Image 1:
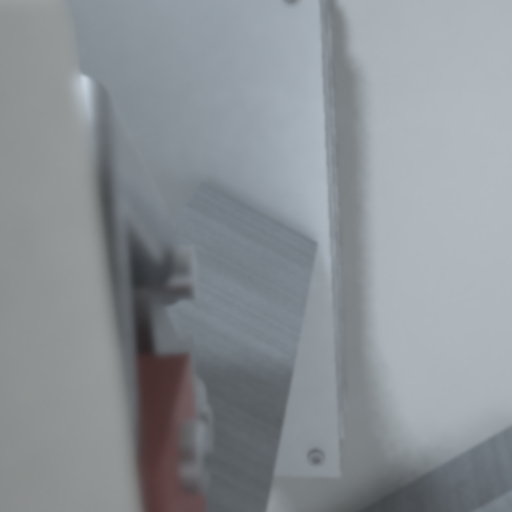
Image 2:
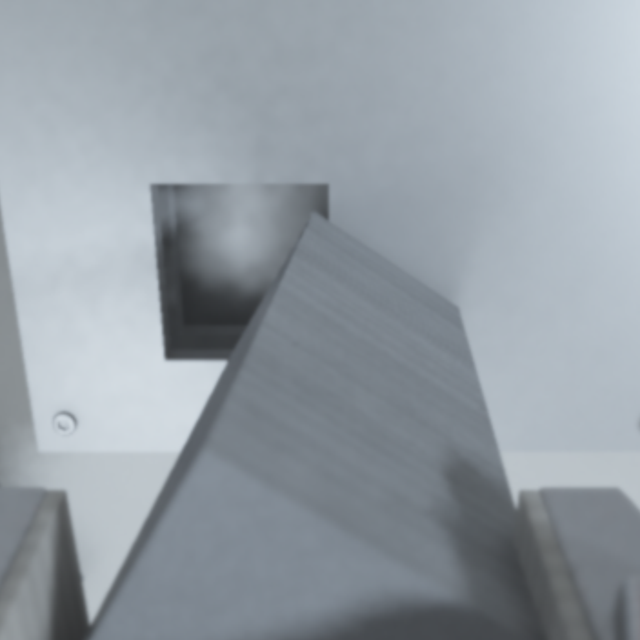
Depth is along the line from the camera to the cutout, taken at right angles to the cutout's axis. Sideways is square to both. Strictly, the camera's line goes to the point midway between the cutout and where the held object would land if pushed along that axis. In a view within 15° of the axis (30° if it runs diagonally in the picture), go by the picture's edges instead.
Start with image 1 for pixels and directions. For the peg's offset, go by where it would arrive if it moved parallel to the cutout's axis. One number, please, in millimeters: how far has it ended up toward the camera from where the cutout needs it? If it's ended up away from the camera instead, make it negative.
+18.3 mm
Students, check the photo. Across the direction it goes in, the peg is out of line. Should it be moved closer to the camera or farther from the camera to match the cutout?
Farther
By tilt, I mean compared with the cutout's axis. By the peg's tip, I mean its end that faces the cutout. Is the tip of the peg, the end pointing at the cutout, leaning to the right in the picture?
No
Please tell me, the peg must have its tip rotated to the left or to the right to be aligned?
To the right.
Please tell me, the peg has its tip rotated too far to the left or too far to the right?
Too far to the left.
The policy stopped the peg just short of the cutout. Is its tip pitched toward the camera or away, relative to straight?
Its tip is pitched toward the camera.
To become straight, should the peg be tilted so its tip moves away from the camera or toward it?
It should be tilted so its tip moves away from the camera.
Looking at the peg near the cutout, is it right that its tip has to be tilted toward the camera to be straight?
No
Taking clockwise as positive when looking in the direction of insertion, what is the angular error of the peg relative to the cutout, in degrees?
31.7°
